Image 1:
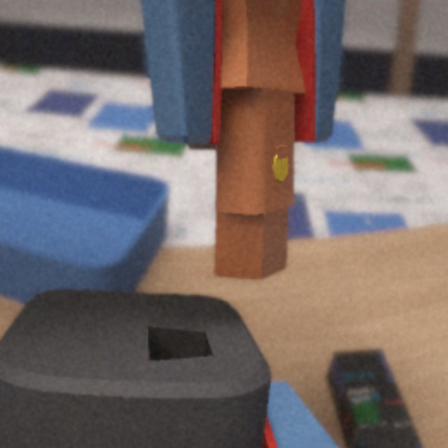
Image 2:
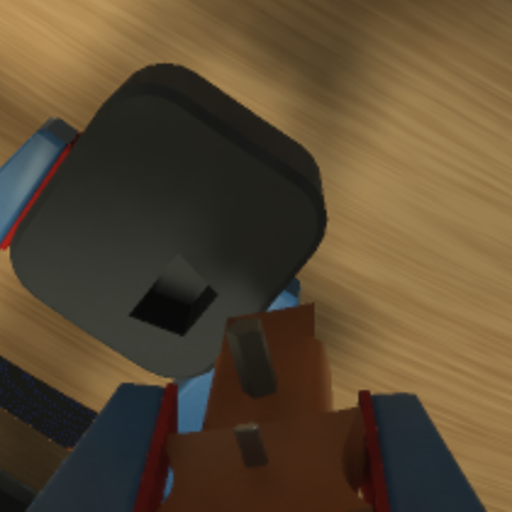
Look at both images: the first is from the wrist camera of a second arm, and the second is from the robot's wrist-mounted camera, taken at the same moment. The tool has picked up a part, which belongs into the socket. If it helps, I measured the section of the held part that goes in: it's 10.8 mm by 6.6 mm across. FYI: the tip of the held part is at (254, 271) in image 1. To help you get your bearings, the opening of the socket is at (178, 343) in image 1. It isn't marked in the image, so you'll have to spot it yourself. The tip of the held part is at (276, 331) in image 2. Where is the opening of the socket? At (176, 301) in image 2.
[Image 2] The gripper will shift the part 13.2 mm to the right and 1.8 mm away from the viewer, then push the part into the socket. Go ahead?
No. That move goes the wrong way. Turn the part 42 degrees anticlockwise, as seen from its back end. Shift the part 13.2 mm to the left and 1.8 mm away from the viewer. Then push it straight in.
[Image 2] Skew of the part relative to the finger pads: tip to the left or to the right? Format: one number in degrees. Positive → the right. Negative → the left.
1
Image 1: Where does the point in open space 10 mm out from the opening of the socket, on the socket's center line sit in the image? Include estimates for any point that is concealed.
(183, 270)
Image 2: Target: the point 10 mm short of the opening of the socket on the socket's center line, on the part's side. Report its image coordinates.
(166, 337)
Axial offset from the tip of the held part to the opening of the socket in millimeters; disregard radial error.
7.8 mm
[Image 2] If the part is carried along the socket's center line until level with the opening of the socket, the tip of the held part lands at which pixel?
(276, 303)
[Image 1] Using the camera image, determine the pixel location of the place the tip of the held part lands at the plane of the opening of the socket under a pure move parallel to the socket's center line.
(250, 322)
